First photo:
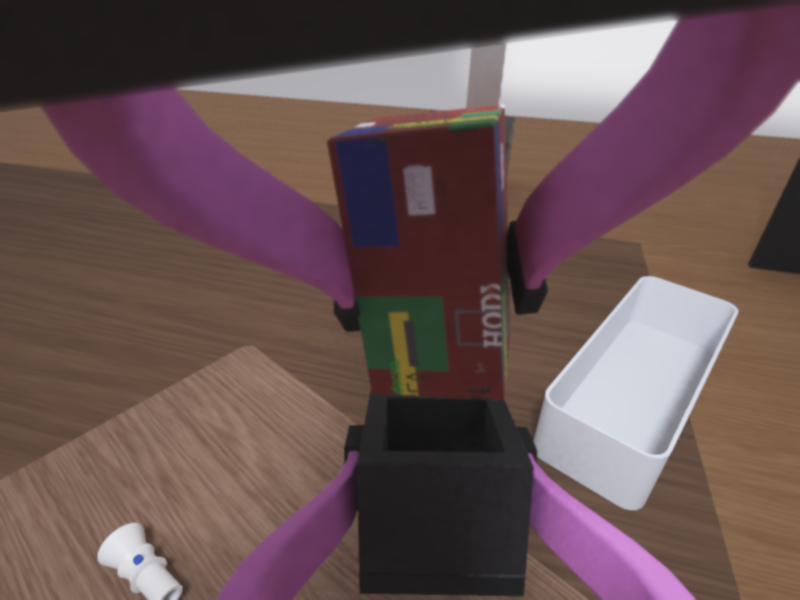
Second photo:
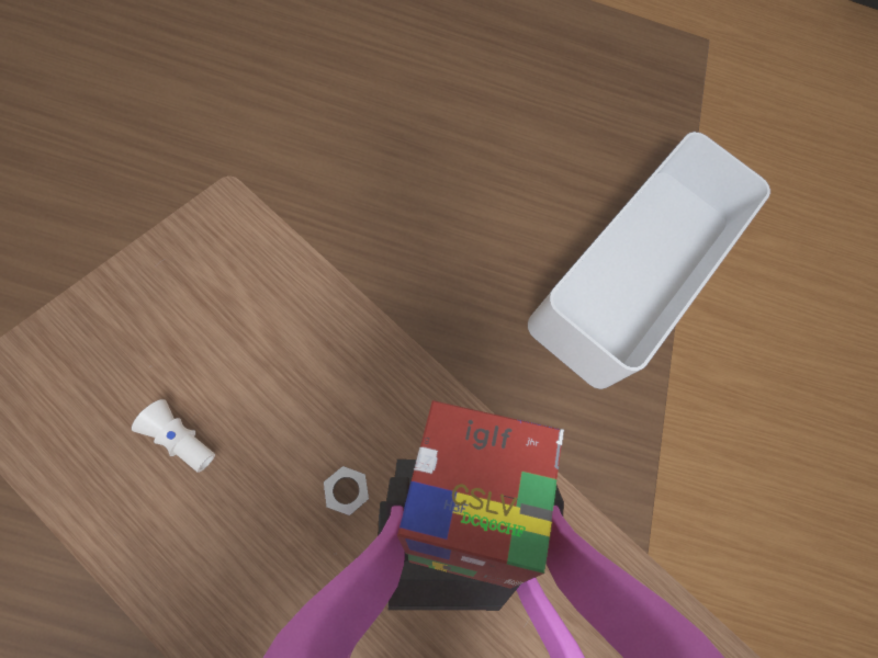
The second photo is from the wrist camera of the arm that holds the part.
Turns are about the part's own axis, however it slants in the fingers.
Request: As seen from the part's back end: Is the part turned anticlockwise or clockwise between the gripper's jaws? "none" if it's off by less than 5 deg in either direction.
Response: Clockwise
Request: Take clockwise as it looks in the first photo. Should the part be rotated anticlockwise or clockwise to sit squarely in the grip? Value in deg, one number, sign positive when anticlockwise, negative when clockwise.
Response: 13.5
